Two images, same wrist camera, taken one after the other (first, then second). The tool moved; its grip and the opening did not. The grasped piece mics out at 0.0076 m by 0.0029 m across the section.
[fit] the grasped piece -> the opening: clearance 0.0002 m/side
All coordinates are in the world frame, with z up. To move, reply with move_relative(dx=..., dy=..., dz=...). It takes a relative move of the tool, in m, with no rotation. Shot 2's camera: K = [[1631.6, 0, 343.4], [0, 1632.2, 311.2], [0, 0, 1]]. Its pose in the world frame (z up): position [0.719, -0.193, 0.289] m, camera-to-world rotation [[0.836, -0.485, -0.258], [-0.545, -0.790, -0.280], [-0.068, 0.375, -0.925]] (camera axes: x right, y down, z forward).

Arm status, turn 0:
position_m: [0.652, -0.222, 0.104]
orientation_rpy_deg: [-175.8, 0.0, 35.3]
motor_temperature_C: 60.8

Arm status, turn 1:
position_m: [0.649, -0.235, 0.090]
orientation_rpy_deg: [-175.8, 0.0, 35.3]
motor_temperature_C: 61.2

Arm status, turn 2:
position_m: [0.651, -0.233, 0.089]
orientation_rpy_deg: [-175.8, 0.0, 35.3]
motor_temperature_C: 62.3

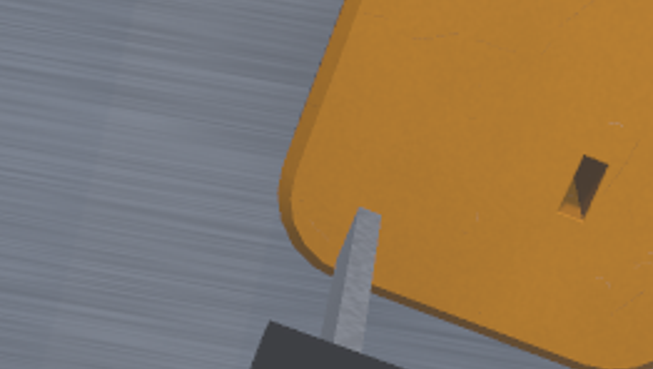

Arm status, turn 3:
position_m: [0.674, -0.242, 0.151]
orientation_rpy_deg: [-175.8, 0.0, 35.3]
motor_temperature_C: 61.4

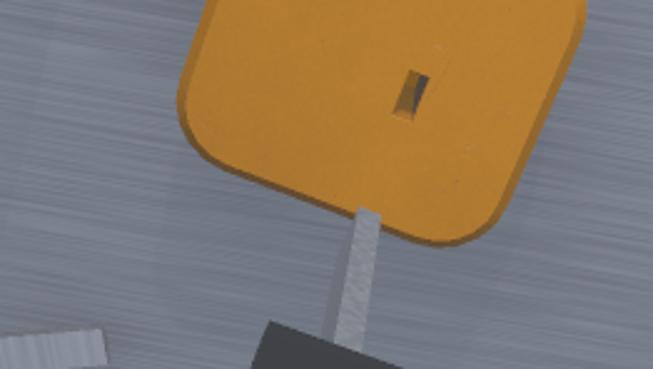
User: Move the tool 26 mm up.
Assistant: move_relative(dx=0.000, dy=0.000, dz=0.026)
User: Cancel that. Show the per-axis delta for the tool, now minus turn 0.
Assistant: [0.022, -0.020, 0.047]
